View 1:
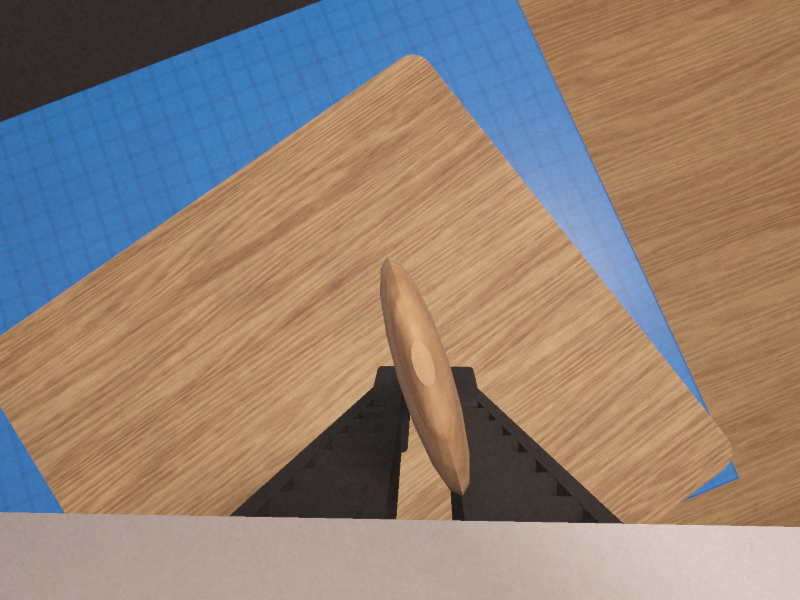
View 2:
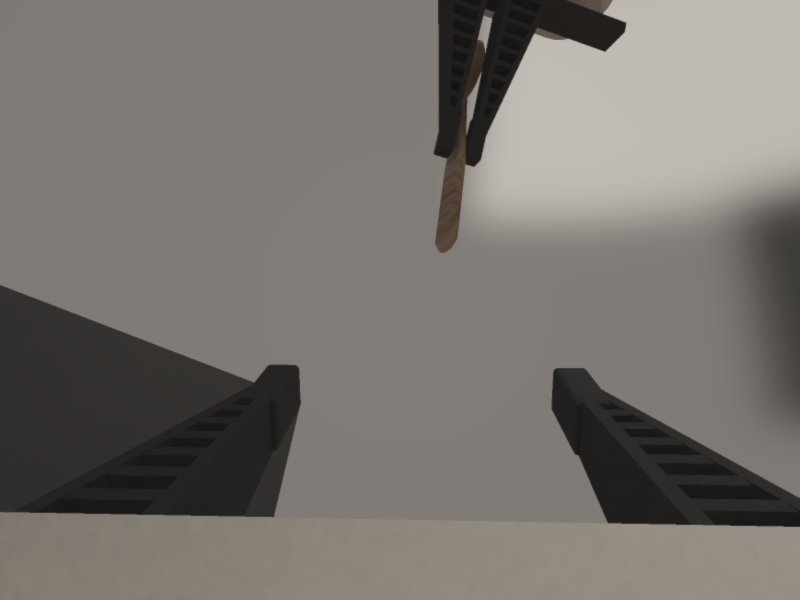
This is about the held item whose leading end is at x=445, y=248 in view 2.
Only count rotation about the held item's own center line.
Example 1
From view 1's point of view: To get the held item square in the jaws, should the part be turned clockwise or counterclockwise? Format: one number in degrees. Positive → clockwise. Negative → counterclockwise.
18
